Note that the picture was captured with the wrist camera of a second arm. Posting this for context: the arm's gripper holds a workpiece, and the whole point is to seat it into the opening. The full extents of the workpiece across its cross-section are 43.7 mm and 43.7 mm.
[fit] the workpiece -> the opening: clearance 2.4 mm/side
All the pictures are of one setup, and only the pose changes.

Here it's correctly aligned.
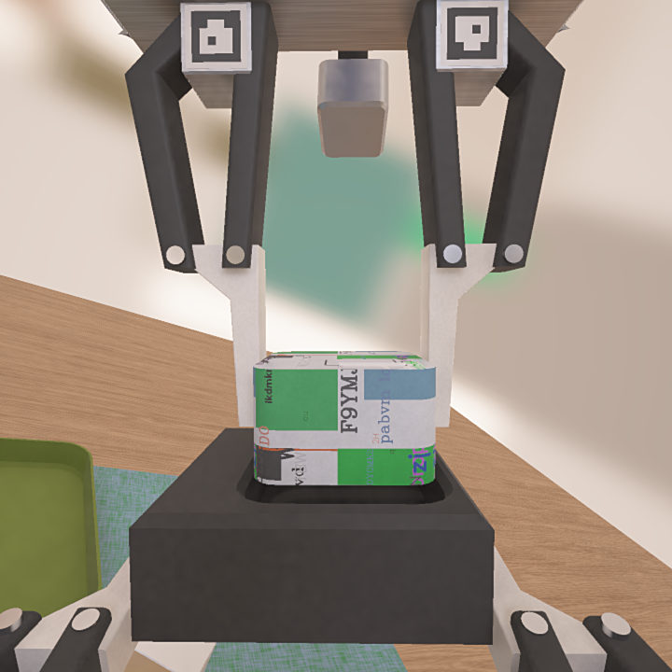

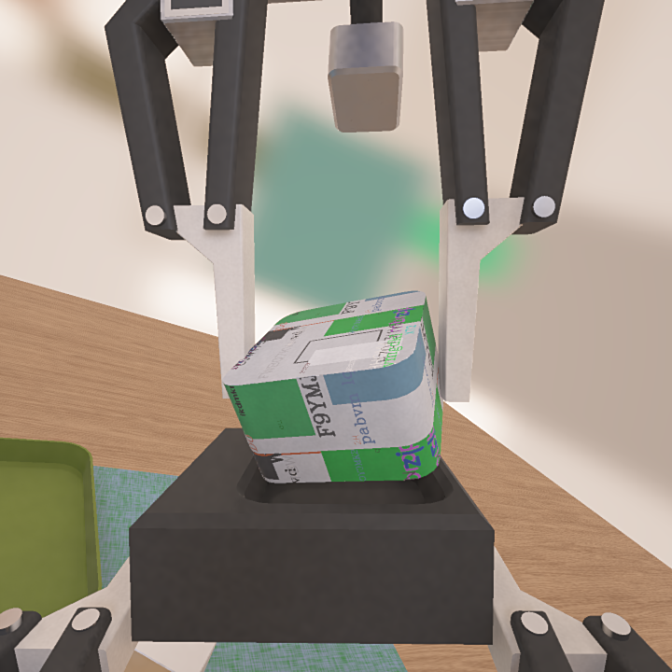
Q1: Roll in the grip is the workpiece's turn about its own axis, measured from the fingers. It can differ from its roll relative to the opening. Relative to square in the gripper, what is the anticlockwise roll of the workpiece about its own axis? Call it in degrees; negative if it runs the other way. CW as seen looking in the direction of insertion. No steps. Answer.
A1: -11

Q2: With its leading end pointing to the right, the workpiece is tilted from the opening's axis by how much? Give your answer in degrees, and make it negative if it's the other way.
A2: +15

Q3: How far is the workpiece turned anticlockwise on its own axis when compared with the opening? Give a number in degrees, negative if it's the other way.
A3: -18

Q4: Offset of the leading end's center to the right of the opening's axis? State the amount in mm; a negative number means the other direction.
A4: +4

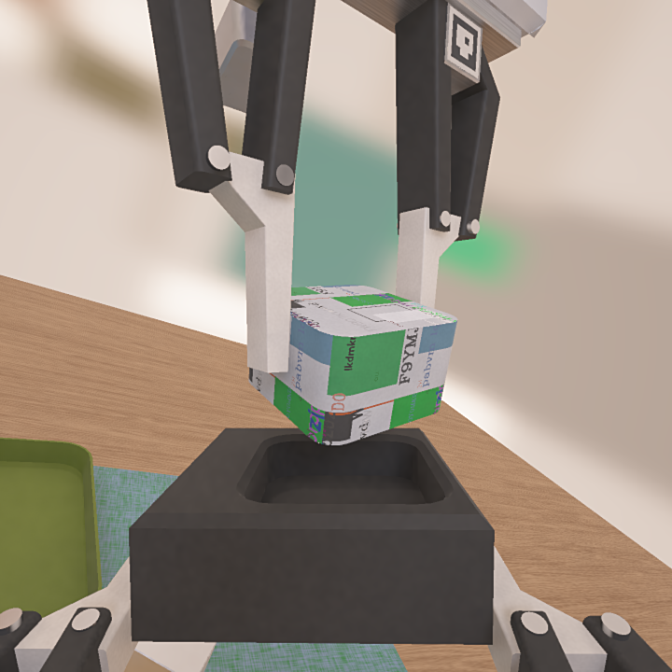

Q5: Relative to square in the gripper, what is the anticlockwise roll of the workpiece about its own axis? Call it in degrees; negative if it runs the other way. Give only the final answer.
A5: +1

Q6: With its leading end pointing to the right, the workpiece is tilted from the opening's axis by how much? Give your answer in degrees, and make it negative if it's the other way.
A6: -6

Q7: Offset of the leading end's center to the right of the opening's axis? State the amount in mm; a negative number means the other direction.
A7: 0

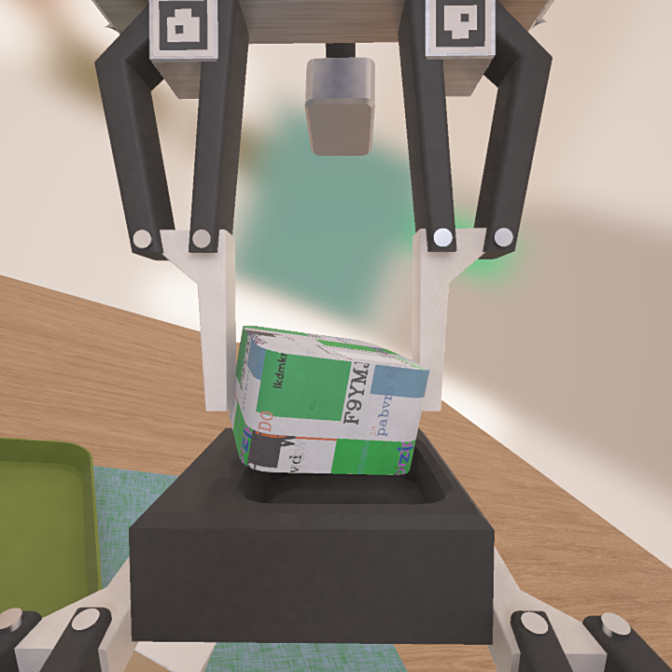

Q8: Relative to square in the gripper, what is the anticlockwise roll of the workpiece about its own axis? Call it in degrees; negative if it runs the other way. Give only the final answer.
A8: +19

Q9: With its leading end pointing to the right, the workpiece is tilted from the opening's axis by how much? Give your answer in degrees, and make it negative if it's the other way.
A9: -10

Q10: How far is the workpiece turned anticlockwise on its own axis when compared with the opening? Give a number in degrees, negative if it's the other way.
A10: +19

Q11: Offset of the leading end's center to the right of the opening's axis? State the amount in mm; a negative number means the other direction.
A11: -9
